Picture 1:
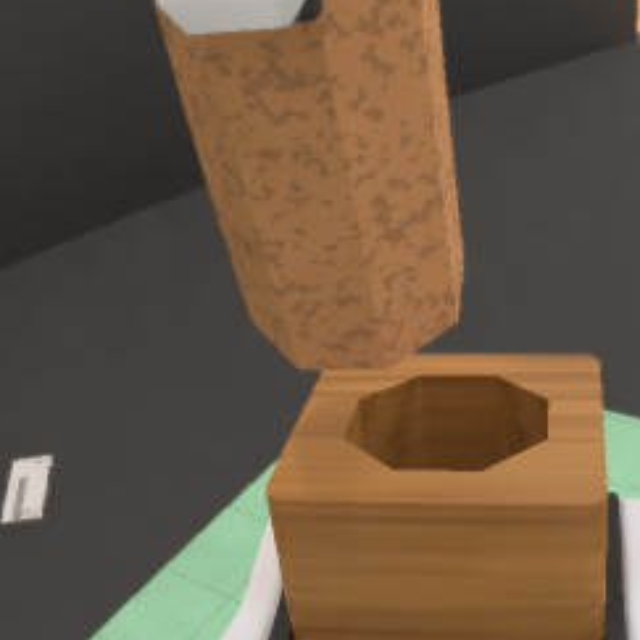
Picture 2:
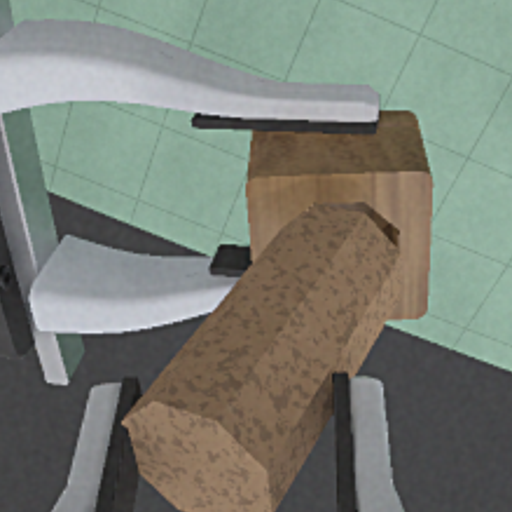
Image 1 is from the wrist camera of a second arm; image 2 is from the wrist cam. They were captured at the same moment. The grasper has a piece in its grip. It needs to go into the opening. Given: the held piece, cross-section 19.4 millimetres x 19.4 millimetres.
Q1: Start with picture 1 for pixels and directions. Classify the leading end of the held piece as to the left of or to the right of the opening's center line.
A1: Left
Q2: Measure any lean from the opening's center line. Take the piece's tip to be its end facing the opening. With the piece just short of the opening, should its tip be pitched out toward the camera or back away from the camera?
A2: Out toward the camera
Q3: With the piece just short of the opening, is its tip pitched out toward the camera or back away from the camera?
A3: Back away from the camera
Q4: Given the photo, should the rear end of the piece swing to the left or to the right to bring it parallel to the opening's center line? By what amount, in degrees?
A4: Right, 4.5°
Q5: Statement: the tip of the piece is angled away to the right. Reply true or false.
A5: true
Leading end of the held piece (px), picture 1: (359, 291)
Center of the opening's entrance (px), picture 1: (448, 418)
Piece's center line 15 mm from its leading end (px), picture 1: (332, 166)
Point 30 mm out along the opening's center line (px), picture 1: (433, 118)
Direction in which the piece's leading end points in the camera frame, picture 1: [0.00, 0.66, 0.75]
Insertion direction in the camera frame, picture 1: [0.00, 0.91, 0.41]
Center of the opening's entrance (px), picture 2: (341, 252)
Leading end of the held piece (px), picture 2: (340, 262)
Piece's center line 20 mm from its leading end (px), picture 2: (285, 341)
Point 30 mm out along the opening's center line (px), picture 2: (348, 372)
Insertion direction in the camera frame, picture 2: [-0.02, -0.53, 0.84]
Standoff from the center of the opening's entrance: 13.7 mm
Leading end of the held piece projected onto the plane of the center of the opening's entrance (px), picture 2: (337, 213)
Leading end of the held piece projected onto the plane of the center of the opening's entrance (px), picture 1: (371, 419)
